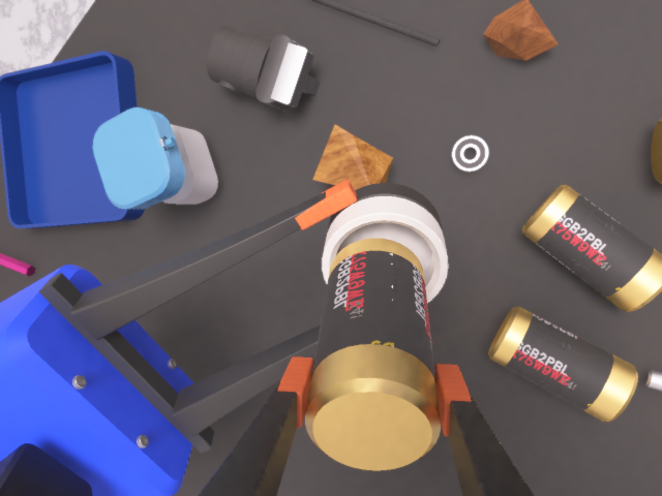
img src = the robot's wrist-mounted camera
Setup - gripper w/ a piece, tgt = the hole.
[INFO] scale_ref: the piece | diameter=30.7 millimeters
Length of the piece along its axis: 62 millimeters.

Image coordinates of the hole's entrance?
(384, 268)
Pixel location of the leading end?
(376, 275)
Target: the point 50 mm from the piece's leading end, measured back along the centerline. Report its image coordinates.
(372, 392)
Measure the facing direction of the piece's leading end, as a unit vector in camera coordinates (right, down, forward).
[0.09, -0.52, 0.85]
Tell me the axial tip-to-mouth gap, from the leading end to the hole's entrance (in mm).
1.5 mm
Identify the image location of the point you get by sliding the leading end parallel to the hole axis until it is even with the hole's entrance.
(376, 272)
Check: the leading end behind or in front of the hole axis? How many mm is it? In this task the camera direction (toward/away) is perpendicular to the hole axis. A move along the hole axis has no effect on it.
Behind, 1.6 mm
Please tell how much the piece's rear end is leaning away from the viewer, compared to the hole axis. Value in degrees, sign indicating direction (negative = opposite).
0
